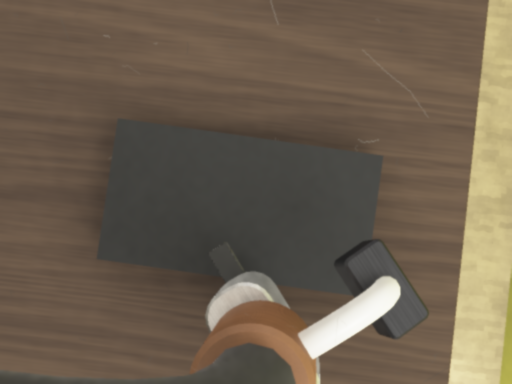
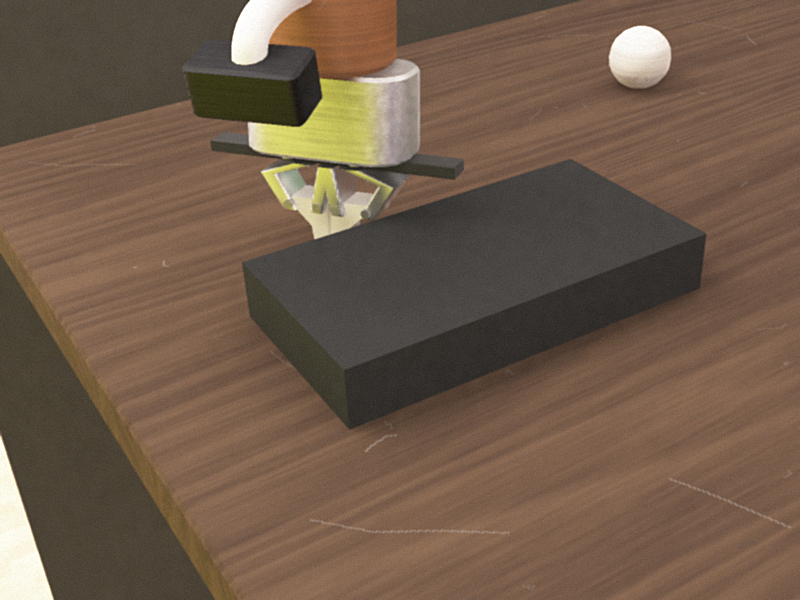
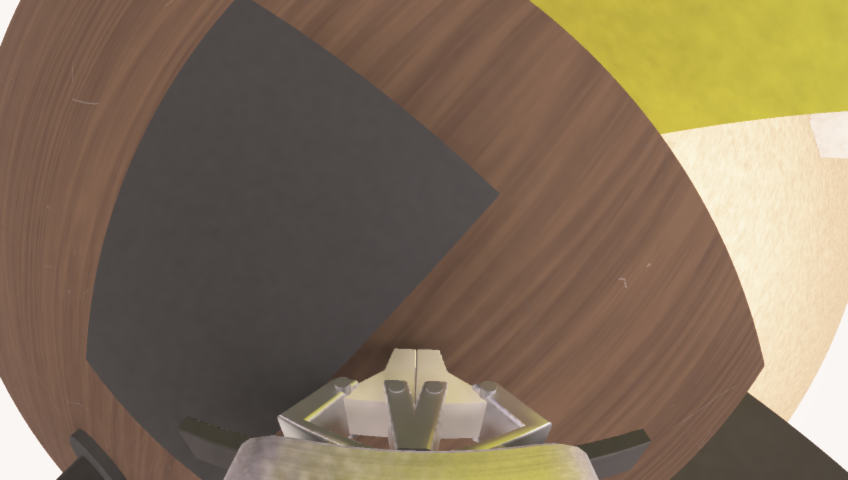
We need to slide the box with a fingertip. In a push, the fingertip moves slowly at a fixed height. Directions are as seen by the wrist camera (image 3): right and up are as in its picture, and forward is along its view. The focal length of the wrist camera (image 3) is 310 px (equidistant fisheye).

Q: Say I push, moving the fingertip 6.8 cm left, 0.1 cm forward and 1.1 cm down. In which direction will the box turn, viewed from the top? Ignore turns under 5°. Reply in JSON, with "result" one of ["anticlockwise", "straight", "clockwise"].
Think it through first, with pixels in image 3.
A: The push goes from [416, 367] to [248, 376].
In image 3, it goes mostly left.
The center of mass is at [205, 304]. Projected to the push's height, it's at [213, 299].
The push's line passes below the center of mass.
Pushing left, below the center of mass, turns it clockwise.
Answer: {"result": "clockwise"}
